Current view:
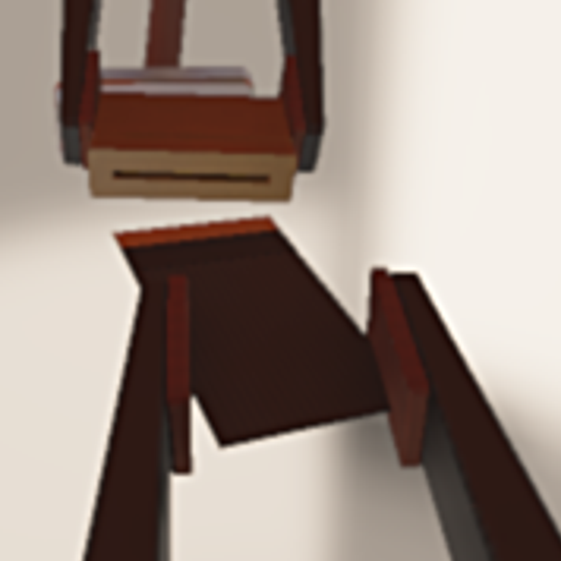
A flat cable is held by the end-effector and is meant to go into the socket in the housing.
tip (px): (193, 224)
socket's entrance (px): (191, 177)
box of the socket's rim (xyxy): [113, 171, 270, 182]
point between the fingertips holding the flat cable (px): (277, 306)
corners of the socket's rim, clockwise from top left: (113, 171), (270, 176), (269, 182), (113, 178)
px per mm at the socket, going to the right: 5.6
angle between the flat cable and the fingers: 21°
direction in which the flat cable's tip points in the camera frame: [-0.34, -0.45, 0.83]
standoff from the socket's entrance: 17.2 mm
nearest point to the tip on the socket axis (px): (193, 236)
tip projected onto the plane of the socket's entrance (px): (191, 166)
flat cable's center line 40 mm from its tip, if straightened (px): (199, 432)
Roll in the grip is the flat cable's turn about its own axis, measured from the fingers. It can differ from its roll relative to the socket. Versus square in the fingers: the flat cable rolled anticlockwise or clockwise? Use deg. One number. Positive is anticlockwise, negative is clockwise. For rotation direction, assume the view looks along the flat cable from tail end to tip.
-11
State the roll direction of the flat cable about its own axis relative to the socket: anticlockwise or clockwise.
clockwise
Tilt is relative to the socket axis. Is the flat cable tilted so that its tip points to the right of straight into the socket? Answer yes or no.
no
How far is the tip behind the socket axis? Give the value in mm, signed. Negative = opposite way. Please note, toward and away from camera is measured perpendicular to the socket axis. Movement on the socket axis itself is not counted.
-2.3
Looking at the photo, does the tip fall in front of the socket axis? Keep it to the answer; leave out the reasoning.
yes
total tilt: 20°
